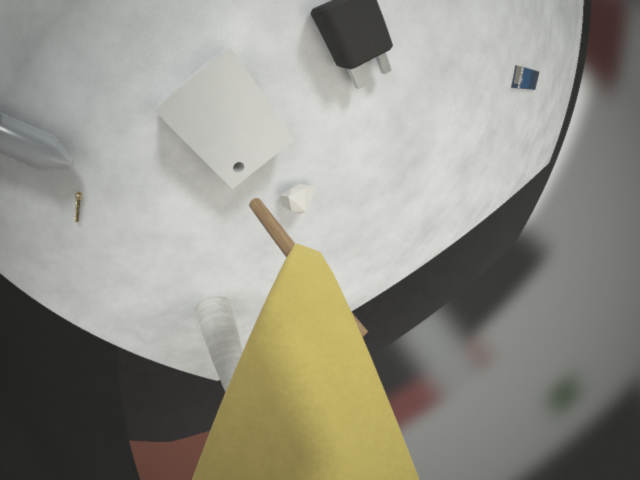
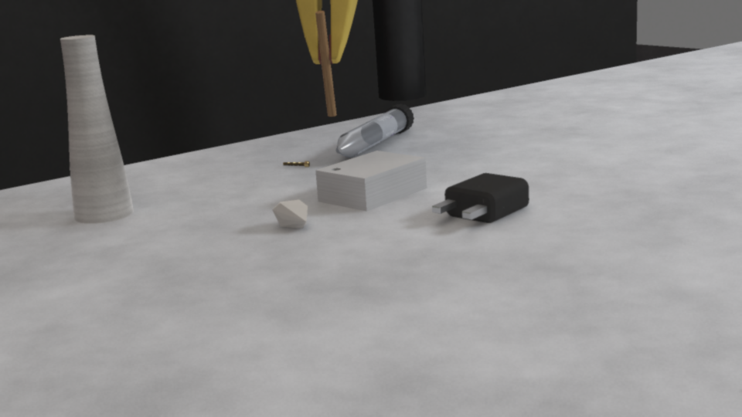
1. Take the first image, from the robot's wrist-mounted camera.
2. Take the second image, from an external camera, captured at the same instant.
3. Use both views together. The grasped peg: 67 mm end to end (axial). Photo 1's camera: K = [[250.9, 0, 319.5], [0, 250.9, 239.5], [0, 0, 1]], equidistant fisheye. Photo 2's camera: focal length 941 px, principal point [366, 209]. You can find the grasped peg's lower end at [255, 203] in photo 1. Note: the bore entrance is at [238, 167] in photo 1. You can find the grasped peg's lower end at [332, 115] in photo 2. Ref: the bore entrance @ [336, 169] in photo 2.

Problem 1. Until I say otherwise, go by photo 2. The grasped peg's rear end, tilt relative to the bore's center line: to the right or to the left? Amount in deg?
Left, 2 degrees
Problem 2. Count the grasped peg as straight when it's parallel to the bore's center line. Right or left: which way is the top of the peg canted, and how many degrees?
Left, 2 degrees
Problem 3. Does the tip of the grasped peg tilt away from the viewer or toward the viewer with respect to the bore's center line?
Away
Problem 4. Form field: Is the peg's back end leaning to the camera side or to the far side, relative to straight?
The back end leans 10° to the camera side.
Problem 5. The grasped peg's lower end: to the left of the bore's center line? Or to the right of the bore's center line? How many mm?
0.0 mm
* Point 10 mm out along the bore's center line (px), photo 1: [242, 175]
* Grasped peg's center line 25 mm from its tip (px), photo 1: [284, 242]
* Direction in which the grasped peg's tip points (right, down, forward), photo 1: [-0.58, -0.65, 0.49]
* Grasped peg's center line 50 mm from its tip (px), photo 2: [323, 39]
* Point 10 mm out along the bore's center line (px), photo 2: [335, 154]
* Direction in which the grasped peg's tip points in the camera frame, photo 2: [0.09, 0.89, 0.45]
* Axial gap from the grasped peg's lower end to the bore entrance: 35.9 mm
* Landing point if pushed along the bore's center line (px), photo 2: [336, 169]
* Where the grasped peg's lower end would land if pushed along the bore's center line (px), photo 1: [238, 167]
